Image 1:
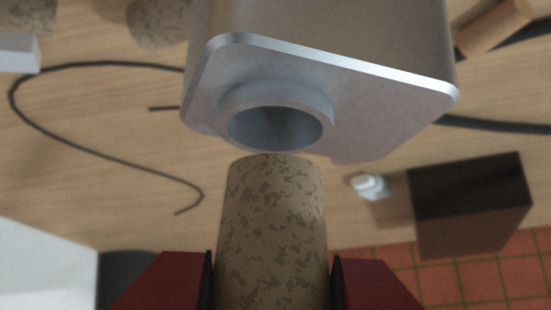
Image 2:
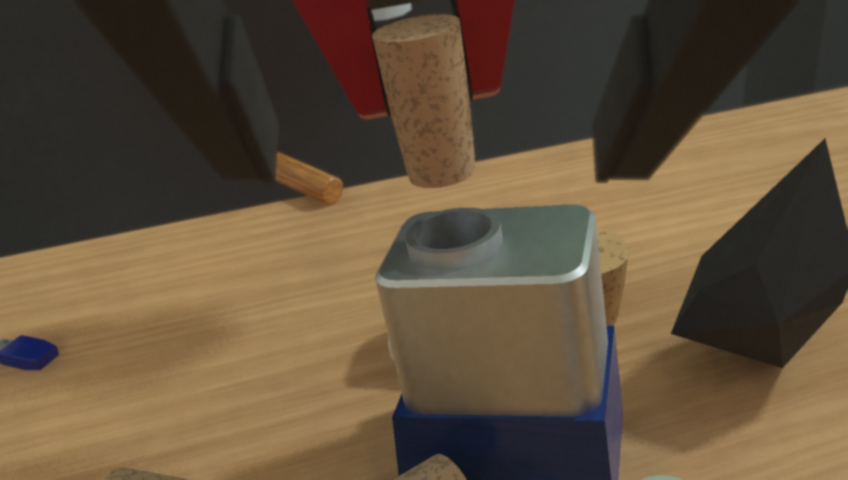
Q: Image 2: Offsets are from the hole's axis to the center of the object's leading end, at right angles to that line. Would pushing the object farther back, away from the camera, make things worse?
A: Yes
